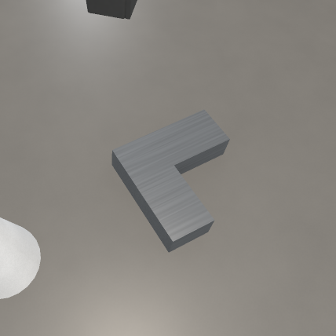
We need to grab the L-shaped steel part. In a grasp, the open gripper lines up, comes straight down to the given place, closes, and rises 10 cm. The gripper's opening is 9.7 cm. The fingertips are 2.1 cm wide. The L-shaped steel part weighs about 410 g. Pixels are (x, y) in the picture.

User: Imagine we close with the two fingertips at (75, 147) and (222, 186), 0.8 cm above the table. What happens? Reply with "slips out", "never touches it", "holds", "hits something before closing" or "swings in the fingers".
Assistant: holds
